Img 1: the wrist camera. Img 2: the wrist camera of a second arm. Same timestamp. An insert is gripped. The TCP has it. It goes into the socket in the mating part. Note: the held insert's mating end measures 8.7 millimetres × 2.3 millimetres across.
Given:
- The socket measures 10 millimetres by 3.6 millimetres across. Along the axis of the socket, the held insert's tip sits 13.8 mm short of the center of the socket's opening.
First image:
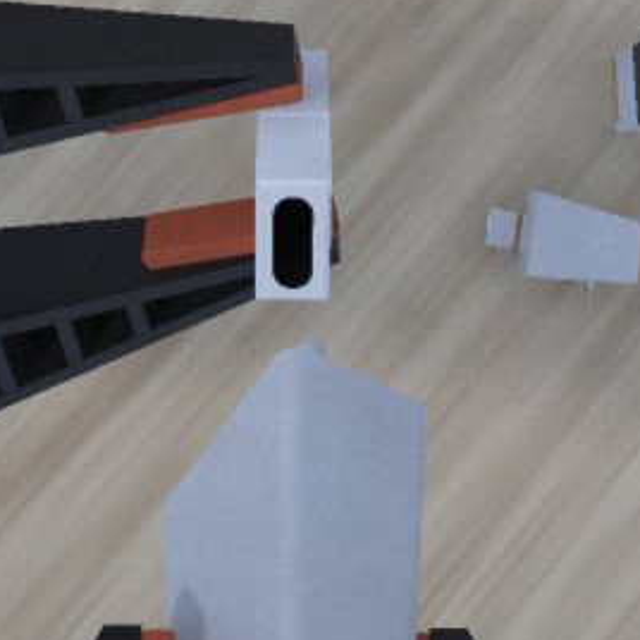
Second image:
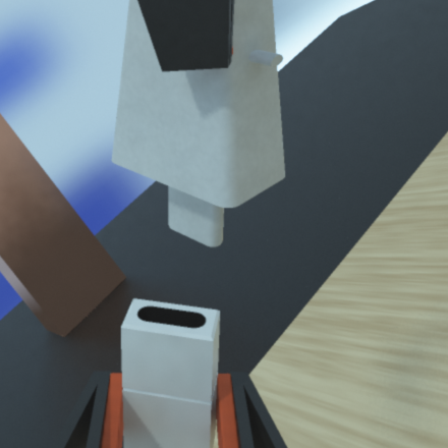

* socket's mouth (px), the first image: [292, 243]
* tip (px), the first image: [292, 376]
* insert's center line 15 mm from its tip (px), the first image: [292, 517]
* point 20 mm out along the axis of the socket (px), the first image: [292, 400]
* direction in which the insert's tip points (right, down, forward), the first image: [0.01, -0.47, 0.88]
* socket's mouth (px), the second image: [171, 316]
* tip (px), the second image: [194, 234]
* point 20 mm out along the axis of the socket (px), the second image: [172, 190]
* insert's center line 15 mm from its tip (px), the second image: [196, 129]
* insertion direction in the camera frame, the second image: [-0.01, 0.94, 0.33]
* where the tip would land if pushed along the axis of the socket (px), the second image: [192, 319]
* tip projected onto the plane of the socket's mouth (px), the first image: [292, 271]
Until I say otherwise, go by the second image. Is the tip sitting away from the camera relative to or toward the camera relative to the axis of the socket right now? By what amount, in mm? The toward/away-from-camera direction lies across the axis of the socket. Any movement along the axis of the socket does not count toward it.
0.6 mm toward
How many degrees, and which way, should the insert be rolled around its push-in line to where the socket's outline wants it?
30° counterclockwise.
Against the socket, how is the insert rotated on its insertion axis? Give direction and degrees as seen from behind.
Clockwise 30°
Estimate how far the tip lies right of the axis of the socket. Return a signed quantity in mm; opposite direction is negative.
3.0
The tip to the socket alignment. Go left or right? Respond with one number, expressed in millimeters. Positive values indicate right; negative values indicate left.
-3.0
